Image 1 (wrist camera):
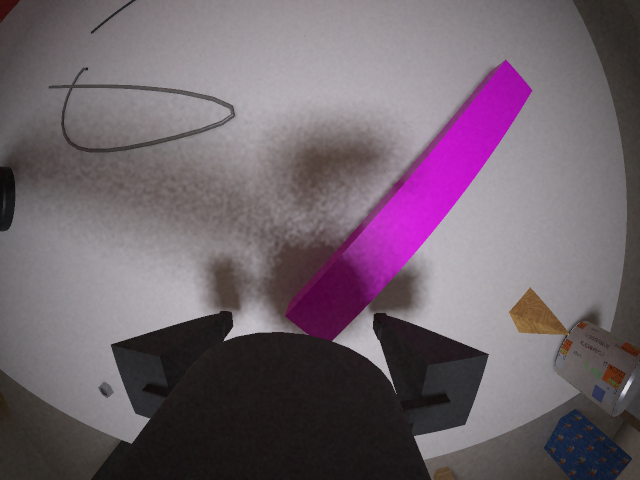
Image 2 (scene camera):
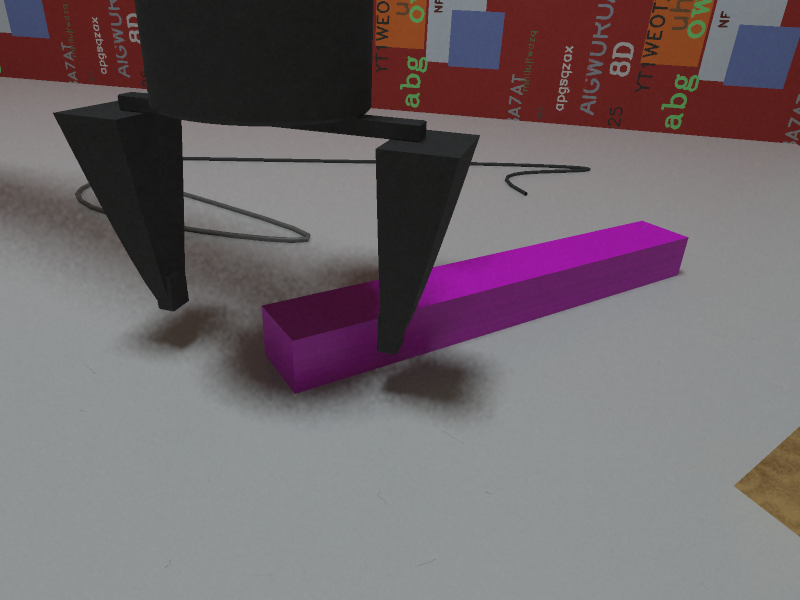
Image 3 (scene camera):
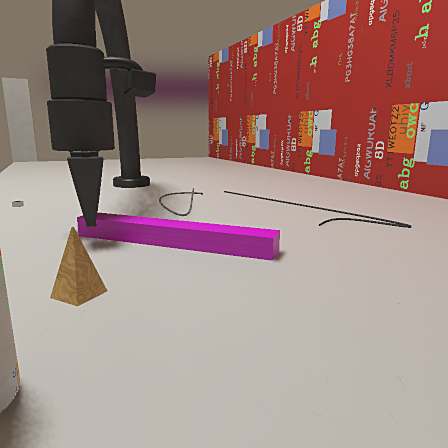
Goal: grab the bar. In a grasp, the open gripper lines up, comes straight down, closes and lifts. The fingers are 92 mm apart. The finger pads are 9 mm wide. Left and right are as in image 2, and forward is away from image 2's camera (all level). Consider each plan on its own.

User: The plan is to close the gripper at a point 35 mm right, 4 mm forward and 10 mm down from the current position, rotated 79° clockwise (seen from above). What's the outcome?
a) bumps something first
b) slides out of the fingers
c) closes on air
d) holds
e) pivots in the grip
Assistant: e

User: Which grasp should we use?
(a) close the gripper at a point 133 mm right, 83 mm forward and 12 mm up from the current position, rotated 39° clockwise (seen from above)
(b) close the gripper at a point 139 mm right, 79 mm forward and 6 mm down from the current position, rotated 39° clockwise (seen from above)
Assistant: (b)

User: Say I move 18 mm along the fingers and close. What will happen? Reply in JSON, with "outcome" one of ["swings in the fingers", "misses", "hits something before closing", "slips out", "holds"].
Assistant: {"outcome": "slips out"}

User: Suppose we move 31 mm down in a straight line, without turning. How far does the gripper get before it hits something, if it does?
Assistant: About 22 mm

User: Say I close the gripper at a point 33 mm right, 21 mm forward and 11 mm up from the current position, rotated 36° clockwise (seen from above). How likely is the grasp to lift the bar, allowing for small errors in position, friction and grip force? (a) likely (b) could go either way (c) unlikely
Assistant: c

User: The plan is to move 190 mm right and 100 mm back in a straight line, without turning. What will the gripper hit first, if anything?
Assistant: The bar

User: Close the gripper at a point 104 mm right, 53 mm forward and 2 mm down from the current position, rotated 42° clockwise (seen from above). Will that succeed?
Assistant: Yes

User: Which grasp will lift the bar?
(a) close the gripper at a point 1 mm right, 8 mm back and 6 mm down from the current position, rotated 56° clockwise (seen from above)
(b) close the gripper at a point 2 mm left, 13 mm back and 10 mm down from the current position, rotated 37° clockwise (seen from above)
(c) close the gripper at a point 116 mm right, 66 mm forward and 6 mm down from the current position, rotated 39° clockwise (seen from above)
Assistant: (c)

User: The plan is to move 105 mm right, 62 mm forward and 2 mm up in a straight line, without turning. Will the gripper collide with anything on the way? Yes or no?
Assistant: No

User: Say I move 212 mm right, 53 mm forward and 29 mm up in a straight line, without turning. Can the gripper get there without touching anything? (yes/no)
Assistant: yes

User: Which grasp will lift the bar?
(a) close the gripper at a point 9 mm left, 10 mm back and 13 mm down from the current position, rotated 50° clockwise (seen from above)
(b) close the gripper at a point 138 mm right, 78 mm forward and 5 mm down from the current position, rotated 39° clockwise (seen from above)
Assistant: (b)

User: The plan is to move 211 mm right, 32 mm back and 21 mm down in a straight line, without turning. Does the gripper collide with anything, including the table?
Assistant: Yes.

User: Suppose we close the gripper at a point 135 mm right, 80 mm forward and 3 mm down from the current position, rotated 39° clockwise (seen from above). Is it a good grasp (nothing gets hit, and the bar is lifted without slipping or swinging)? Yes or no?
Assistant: Yes

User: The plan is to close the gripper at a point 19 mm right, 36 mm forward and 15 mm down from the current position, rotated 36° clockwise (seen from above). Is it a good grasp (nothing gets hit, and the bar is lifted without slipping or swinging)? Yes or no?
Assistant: No
